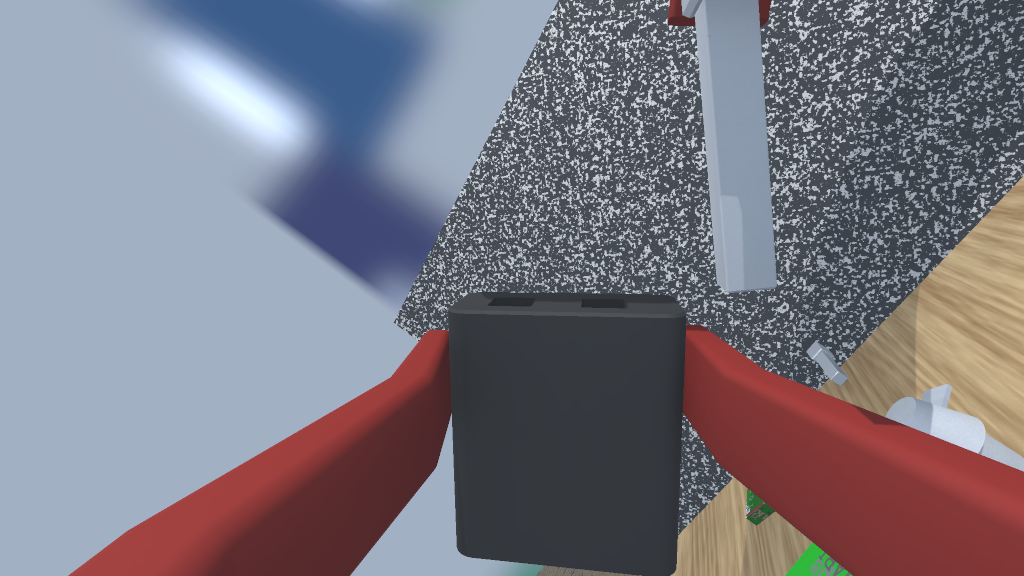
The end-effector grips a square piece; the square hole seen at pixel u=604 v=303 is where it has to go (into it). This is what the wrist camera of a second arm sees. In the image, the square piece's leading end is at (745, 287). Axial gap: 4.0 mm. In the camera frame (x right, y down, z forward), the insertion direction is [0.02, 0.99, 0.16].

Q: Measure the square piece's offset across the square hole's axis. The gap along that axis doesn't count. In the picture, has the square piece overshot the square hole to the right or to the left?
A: It has overshot to the right.
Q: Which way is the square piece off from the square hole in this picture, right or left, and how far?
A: Right, 26 mm
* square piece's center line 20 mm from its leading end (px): (737, 181)
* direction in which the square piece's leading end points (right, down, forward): [0.14, 0.98, 0.15]
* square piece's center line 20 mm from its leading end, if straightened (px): (751, 180)
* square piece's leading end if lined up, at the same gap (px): (604, 284)
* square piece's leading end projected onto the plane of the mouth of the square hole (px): (744, 307)
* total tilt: 7°
